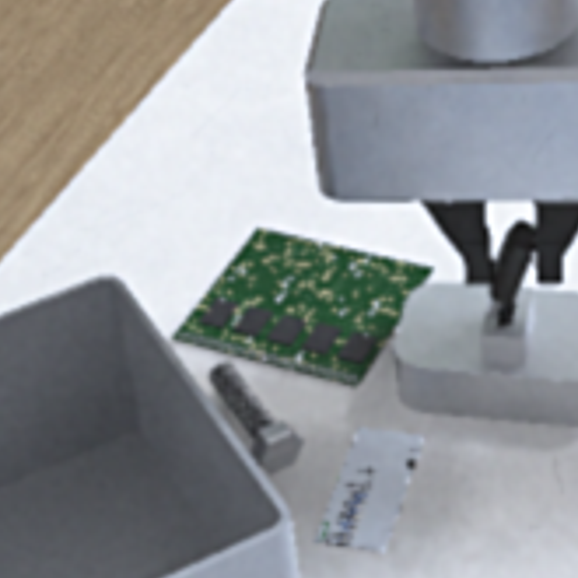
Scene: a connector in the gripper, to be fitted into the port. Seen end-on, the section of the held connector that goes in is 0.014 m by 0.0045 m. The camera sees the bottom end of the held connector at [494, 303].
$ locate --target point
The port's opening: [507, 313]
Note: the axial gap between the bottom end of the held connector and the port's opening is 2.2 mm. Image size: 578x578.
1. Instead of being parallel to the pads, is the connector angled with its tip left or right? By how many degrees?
20° left
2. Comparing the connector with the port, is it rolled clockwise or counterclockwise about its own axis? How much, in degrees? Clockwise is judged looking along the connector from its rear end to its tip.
Can't tell exactly from this view: somewhere between 1° clockwise and 29° counterclockwise. A closer look or another angle would help.
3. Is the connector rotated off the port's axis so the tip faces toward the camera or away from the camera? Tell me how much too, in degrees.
5° away
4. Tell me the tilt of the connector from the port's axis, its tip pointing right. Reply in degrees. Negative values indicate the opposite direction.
-19
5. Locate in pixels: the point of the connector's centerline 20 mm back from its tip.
[511, 263]
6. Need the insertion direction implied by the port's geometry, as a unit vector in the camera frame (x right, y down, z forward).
[0.07, 0.84, 0.54]
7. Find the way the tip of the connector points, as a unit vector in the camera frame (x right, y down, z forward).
[-0.25, 0.76, 0.60]
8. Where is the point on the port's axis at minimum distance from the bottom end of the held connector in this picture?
[506, 308]
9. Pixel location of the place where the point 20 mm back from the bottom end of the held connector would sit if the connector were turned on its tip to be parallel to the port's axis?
[492, 257]
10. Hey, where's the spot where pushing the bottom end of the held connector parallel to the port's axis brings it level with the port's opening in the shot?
[495, 308]
